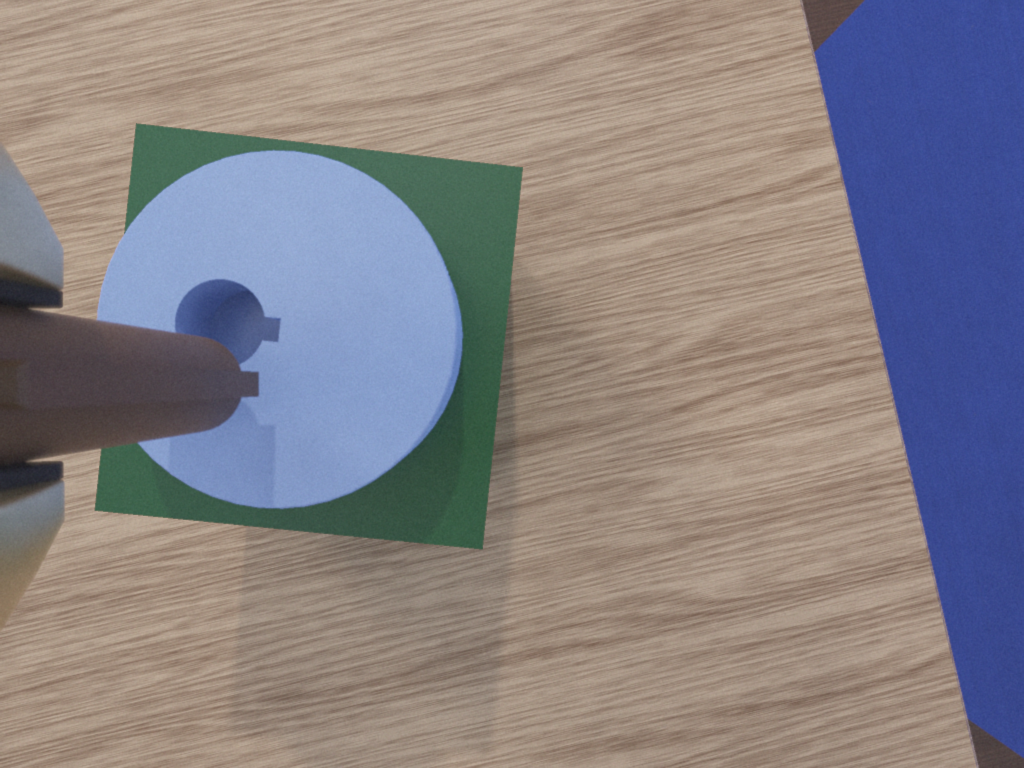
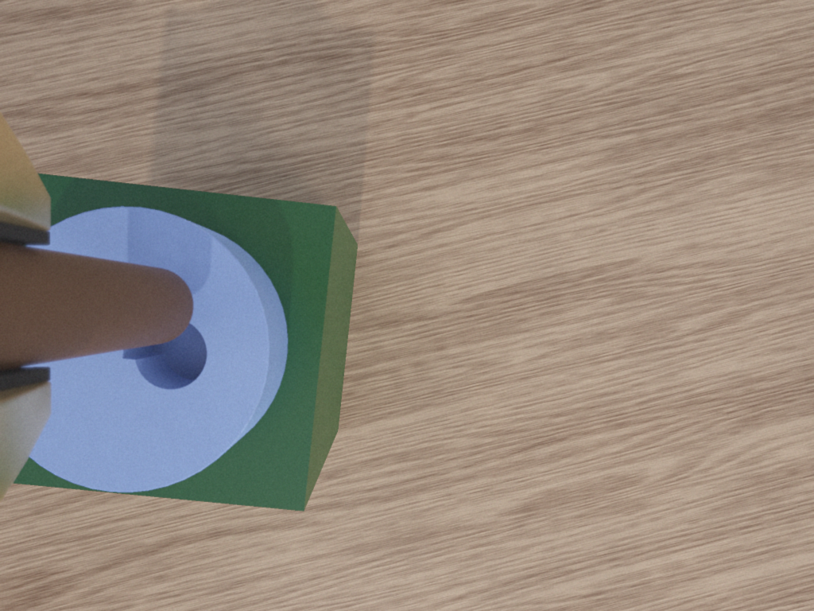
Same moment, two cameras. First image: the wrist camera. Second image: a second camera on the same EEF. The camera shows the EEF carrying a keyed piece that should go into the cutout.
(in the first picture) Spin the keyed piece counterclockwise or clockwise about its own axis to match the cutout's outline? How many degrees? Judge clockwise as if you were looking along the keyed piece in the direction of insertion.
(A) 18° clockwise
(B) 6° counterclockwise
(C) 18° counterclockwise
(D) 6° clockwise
D
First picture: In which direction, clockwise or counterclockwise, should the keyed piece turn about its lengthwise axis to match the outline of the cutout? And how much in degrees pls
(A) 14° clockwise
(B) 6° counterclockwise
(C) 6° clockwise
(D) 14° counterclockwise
C
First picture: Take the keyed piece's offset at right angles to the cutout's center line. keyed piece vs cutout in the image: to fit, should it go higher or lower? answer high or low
high
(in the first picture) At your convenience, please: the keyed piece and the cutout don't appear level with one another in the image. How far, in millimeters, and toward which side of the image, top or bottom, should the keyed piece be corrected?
Toward the top, 11.6 mm
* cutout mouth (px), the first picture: (220, 323)
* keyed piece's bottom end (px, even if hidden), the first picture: (196, 384)
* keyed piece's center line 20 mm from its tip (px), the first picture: (143, 384)
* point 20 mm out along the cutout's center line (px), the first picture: (175, 314)
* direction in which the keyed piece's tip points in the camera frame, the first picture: [-0.03, 0.00, 1.00]
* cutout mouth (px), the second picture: (170, 353)
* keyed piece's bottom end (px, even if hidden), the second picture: (156, 305)
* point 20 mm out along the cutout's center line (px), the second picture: (134, 361)
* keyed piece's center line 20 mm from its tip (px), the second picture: (114, 305)
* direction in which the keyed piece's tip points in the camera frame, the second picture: [-0.03, 0.00, 1.00]
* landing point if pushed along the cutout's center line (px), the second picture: (173, 305)
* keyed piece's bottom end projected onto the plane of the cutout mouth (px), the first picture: (217, 384)
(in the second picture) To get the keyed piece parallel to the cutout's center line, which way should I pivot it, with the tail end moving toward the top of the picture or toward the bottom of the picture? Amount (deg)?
0°
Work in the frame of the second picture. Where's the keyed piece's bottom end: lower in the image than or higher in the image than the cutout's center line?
higher
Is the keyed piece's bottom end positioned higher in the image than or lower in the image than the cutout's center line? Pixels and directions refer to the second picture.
higher
